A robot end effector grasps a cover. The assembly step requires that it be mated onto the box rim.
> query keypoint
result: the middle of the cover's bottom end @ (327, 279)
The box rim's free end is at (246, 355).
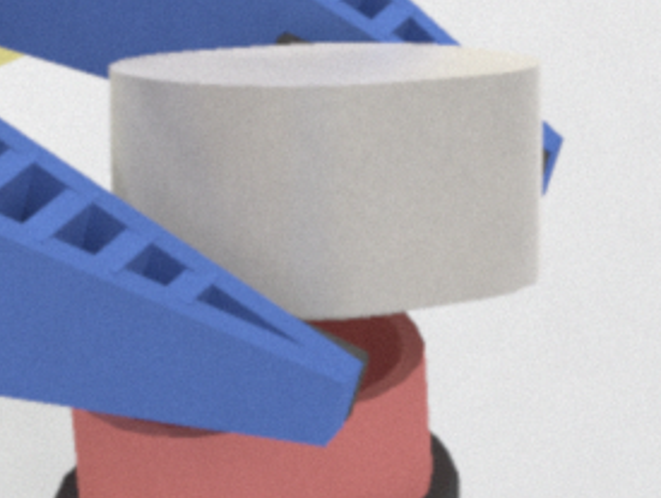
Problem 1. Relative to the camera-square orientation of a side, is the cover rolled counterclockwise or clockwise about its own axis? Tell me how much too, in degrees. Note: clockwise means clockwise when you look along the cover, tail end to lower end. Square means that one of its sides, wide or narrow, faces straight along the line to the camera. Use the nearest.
counterclockwise, 34.8°
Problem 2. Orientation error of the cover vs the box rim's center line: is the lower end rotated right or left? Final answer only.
left
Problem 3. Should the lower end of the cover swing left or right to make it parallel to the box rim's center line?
right
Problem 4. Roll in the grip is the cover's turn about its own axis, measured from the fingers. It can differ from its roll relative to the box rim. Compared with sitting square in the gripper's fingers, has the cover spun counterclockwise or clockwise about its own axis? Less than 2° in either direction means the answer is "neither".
clockwise
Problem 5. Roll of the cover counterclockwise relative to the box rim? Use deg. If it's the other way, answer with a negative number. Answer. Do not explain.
16.2
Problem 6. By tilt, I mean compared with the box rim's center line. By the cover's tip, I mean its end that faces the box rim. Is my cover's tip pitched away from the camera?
No.
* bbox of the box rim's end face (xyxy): [66, 281, 425, 437]
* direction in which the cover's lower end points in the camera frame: [0.00, 1.00, 0.06]
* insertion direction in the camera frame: [0.06, 0.94, 0.34]
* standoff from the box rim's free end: 7.0 mm
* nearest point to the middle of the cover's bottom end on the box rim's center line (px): (240, 284)
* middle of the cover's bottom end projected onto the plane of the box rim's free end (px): (332, 350)
